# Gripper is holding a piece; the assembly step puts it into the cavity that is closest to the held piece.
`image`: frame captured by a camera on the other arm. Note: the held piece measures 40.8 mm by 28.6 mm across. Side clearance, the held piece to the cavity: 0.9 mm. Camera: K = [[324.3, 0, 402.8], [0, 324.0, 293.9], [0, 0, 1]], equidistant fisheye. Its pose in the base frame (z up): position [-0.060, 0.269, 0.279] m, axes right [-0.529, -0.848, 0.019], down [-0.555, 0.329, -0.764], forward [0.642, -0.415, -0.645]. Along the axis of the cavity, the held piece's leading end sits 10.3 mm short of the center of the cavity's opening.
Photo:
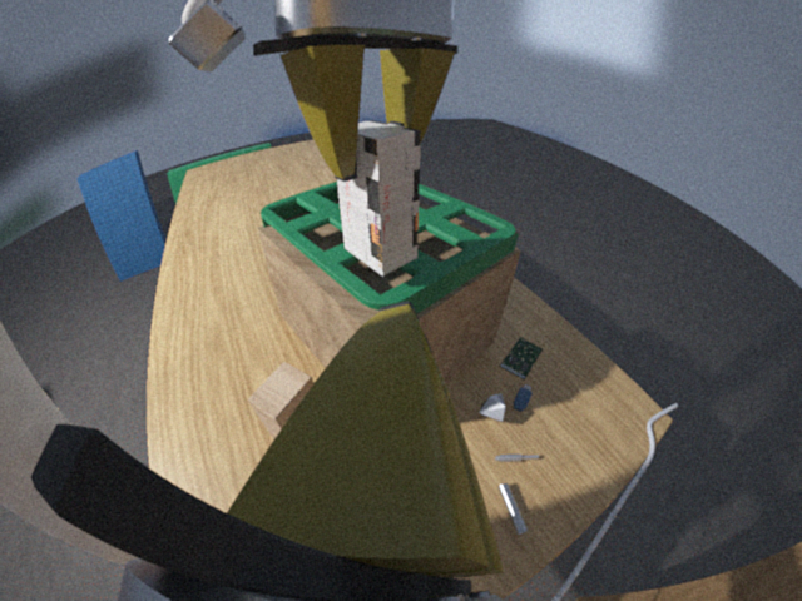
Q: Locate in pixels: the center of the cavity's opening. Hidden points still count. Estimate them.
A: (378, 267)

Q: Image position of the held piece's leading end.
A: (380, 253)

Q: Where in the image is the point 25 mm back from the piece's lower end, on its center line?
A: (378, 220)

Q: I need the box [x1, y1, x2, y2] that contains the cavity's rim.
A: [341, 247, 416, 292]

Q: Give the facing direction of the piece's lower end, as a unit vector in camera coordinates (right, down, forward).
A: [0.00, 0.75, 0.66]

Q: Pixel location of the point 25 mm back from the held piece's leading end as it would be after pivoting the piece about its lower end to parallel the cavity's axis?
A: (379, 219)

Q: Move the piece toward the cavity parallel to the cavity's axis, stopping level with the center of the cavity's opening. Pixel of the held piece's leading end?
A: (380, 266)

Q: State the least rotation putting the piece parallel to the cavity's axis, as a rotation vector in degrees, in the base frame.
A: [2, 1, 0]

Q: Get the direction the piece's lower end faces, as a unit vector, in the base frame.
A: [0.01, -0.03, -1.00]

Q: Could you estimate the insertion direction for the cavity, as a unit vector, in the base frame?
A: [0.00, 0.00, -1.00]

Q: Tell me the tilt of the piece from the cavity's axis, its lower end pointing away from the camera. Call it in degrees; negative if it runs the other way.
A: 1

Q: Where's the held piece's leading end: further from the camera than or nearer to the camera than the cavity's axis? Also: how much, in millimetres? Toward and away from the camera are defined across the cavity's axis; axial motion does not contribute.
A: further, 1.8 mm

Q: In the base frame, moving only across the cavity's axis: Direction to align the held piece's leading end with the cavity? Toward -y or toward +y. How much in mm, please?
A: +y, 2.3 mm
